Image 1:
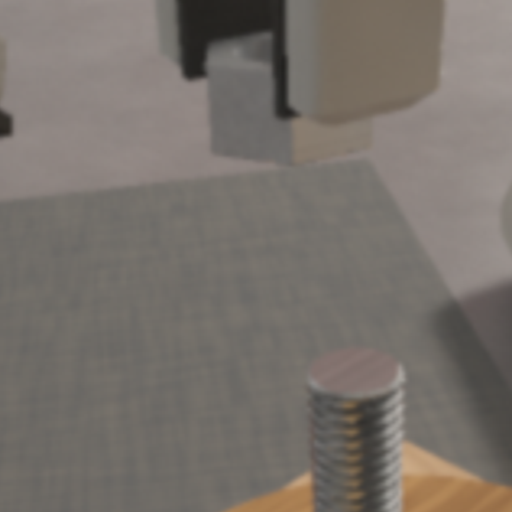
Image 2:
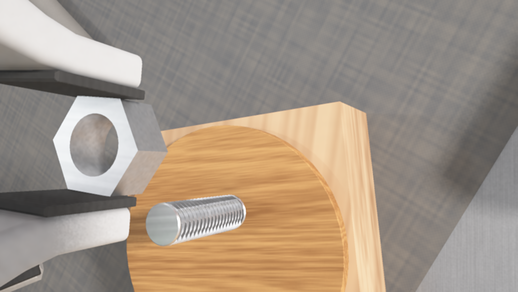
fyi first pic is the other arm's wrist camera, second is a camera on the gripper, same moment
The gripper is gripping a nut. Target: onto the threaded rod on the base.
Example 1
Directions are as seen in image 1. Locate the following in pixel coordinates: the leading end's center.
[290, 137]

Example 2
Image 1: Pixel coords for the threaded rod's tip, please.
[354, 369]

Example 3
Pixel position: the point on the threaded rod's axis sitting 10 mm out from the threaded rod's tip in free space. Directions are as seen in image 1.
[353, 294]

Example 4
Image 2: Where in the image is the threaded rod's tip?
[161, 224]

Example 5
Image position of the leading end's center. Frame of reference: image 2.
[127, 146]

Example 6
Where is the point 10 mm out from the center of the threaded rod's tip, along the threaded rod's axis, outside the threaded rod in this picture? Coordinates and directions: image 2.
[136, 229]

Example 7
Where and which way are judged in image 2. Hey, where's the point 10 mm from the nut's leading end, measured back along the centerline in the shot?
[94, 144]

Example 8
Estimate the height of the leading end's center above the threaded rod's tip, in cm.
2.16

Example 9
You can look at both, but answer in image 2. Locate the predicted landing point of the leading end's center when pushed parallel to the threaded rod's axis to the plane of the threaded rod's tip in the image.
[184, 149]

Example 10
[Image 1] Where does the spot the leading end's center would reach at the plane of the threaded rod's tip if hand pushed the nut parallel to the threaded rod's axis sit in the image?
[298, 297]

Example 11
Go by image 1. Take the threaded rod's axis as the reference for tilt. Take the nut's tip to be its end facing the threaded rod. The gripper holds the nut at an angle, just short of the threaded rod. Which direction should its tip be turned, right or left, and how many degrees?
Right, 2 degrees

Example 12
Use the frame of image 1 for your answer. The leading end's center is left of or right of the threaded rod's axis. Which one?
left

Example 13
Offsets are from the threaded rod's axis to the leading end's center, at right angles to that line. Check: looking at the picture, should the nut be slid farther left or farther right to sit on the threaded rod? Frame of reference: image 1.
Farther right

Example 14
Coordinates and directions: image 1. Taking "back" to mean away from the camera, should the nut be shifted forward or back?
forward
